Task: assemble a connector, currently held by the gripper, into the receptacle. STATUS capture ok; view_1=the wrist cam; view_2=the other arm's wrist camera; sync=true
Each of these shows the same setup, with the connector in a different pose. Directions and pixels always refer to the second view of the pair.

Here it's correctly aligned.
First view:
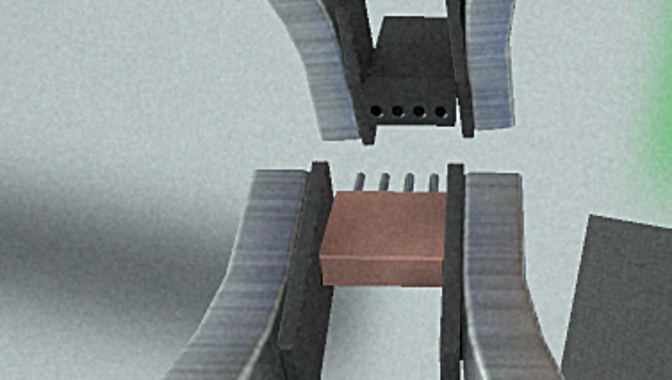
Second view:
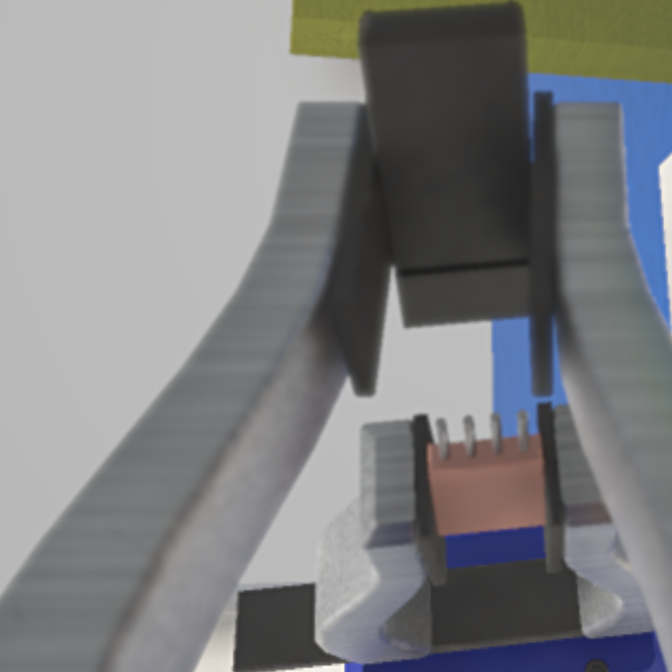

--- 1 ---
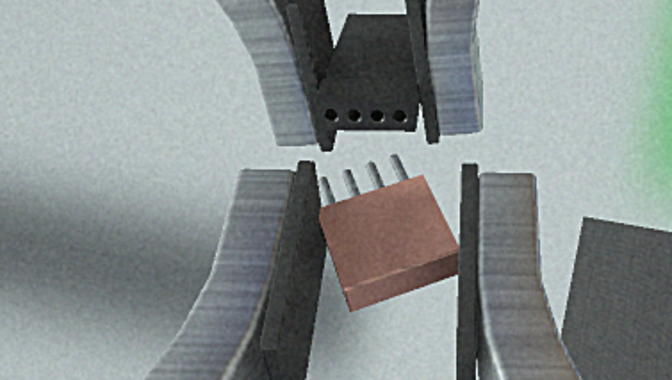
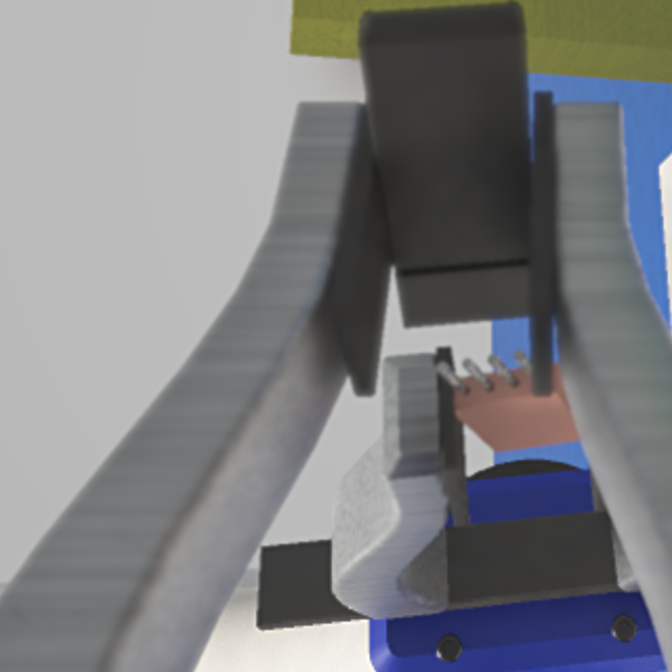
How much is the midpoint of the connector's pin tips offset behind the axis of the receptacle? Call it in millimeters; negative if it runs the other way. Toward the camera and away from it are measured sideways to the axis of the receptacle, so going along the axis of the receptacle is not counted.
2.1
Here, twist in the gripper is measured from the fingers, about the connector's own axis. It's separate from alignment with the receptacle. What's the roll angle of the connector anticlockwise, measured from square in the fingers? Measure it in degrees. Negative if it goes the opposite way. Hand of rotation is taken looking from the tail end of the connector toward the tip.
7.1
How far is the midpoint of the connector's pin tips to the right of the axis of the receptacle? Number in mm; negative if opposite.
0.4
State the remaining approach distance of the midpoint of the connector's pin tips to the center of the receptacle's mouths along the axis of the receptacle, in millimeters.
12.7 mm

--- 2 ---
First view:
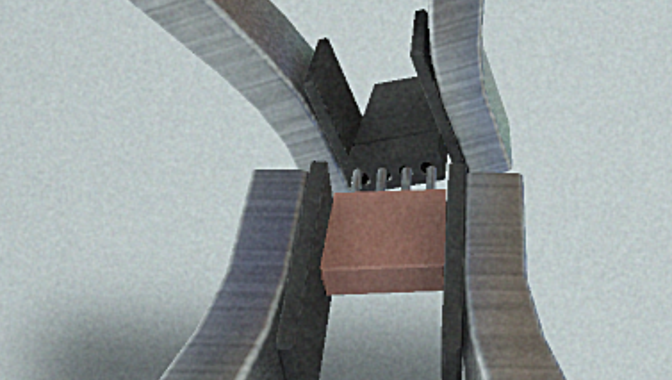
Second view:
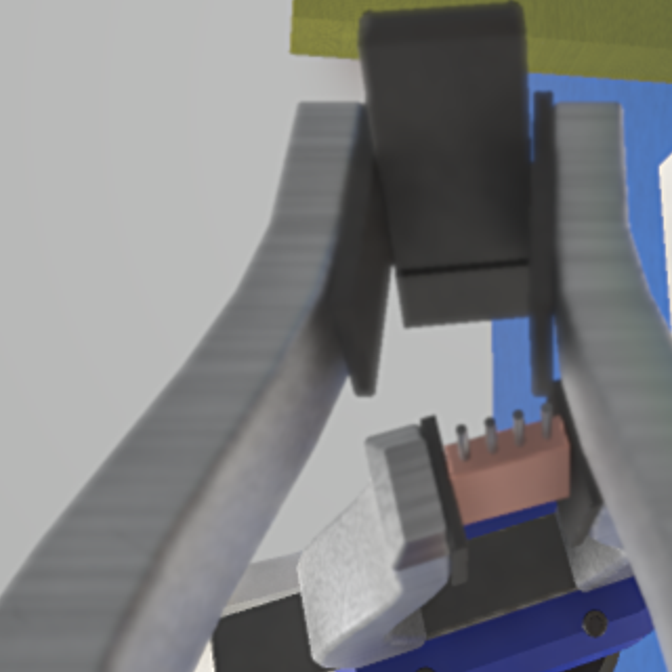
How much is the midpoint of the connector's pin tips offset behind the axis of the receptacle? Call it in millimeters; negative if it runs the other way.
-6.4
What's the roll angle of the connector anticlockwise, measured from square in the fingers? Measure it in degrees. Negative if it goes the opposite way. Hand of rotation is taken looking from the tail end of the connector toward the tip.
2.7
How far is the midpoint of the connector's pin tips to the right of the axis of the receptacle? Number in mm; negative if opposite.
2.8
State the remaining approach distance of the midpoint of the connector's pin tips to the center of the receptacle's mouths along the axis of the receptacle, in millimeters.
13.2 mm
